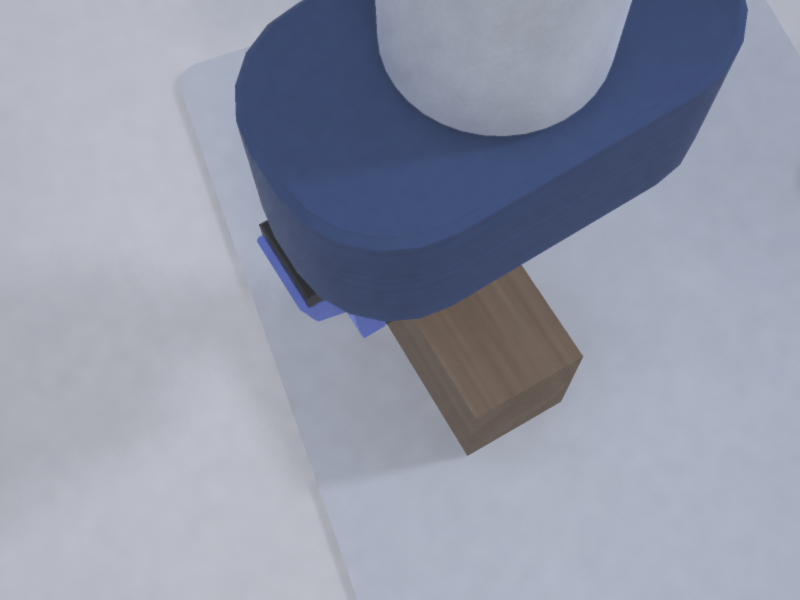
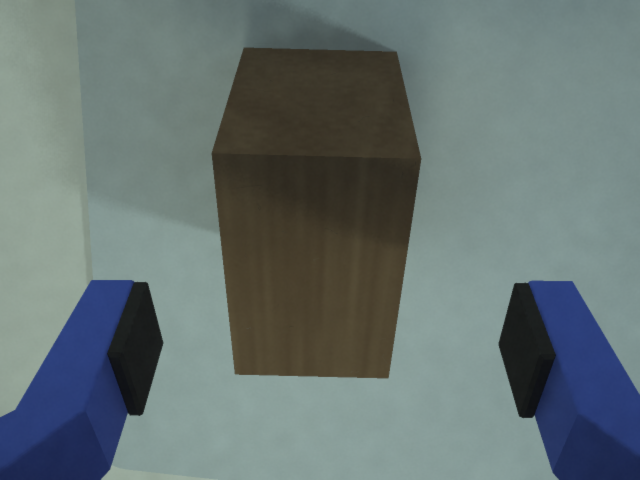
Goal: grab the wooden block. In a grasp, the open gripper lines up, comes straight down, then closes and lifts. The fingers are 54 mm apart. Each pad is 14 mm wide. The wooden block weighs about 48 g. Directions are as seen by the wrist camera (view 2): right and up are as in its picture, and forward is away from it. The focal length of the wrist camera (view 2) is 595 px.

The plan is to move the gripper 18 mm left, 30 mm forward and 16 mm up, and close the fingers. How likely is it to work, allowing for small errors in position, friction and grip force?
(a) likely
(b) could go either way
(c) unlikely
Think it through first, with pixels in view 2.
Open fingertips: (112, 218) and (373, 218)
Their height above the table: 27 mm
Way in: a finger hits the wooden block at (383, 245).
Answer: c

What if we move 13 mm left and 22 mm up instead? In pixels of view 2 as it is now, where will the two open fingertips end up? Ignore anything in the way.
(73, 169) and (421, 168)

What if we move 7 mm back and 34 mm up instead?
(143, 82) and (520, 80)

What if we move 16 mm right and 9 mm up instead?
(258, 254) and (608, 255)
